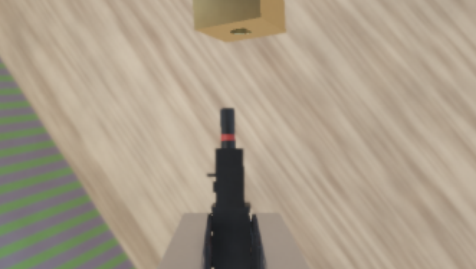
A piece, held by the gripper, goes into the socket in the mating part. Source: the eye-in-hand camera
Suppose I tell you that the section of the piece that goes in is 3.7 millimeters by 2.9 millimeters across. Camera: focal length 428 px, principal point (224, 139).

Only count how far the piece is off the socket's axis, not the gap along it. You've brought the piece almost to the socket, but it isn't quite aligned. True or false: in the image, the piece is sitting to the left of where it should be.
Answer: True
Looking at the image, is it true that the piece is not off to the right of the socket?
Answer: Yes
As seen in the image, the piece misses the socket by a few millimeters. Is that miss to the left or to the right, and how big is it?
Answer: To the left, 3.1 mm
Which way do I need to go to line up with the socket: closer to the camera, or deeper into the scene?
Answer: Closer to the camera.
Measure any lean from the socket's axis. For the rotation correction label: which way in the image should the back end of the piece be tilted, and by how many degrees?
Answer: Right, 2°
